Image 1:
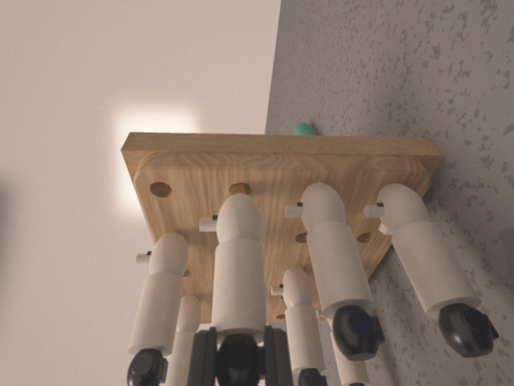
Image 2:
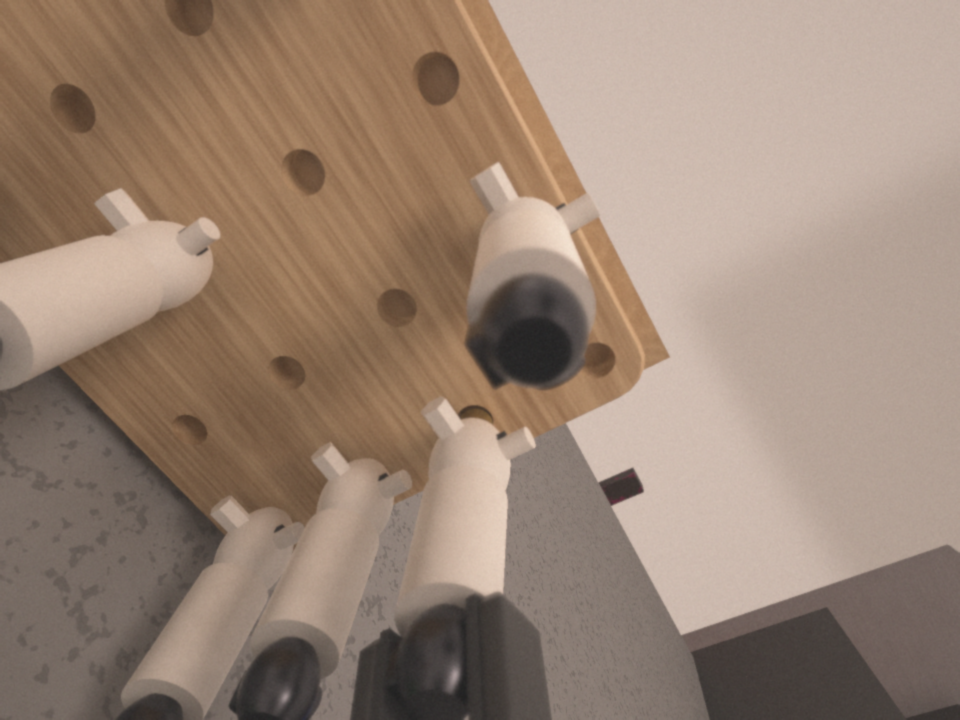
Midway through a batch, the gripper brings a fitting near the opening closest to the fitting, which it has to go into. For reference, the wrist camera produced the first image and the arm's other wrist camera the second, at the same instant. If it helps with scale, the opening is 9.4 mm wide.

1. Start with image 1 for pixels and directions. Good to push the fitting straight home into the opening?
Yes. It's lined up and straight, so push it straight in.
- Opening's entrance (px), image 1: (240, 190)
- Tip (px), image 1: (240, 190)
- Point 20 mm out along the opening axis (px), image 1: (240, 227)
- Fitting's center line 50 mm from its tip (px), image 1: (239, 306)
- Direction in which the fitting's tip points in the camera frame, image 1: [-0.04, -0.71, 0.70]
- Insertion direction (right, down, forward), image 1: [-0.04, -0.70, 0.71]
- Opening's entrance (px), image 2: (474, 421)
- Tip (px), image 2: (476, 422)
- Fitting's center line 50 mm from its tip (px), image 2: (454, 576)
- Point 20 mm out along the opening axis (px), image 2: (468, 468)
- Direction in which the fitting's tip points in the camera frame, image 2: [0.06, -0.39, 0.92]
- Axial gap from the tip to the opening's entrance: 0 mm
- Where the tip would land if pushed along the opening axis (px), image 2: (476, 422)
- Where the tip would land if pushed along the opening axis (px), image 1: (240, 189)
